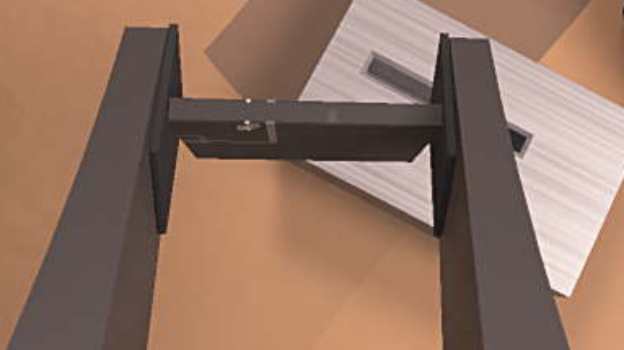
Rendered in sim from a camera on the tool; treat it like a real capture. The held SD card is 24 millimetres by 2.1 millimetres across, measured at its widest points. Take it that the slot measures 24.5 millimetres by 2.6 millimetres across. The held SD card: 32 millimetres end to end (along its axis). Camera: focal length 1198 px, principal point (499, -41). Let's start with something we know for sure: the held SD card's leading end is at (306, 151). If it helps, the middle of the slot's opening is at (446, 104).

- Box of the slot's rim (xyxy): [364, 56, 528, 153]
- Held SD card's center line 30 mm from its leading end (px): (307, 115)
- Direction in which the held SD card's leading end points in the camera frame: [-0.16, 0.26, 0.95]
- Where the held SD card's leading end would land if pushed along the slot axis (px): (305, 173)
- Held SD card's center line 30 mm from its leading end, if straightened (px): (307, 115)

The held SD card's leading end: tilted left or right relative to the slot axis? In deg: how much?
0 degrees

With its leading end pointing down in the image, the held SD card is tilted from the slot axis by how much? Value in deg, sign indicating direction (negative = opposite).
0

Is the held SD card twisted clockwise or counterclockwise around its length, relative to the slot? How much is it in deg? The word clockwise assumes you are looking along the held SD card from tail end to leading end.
Counterclockwise, 26 degrees

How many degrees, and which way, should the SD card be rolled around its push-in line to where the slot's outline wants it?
26° clockwise.

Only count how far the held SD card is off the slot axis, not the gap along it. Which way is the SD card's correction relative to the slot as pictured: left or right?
Right

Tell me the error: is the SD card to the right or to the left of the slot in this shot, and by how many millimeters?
To the left, 19.2 millimeters

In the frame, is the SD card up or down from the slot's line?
It's down from the line in the frame.

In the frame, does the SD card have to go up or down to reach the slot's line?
It has to go up in the frame.
